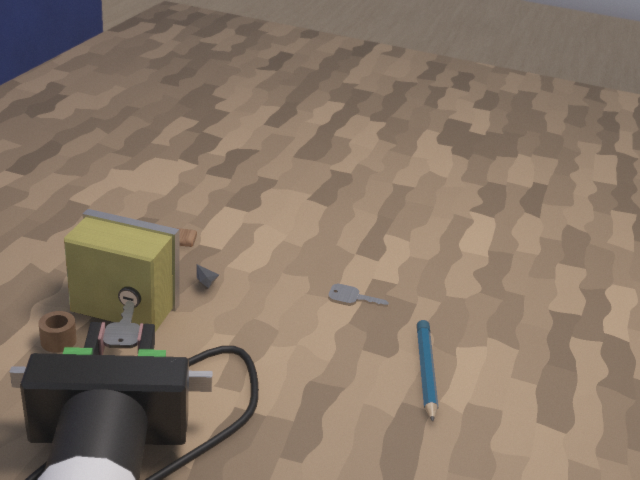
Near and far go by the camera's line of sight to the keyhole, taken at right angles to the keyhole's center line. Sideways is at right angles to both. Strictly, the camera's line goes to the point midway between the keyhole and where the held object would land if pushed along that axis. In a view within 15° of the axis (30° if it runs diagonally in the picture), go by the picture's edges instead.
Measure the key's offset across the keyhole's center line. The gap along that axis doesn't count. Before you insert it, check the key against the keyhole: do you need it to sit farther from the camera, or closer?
Farther
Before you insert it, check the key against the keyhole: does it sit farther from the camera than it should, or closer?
Closer
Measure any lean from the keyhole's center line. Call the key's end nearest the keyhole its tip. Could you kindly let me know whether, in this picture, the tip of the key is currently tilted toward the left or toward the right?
The tip is tilted toward the left.
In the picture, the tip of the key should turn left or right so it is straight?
right
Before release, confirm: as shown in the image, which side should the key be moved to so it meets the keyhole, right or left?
Left
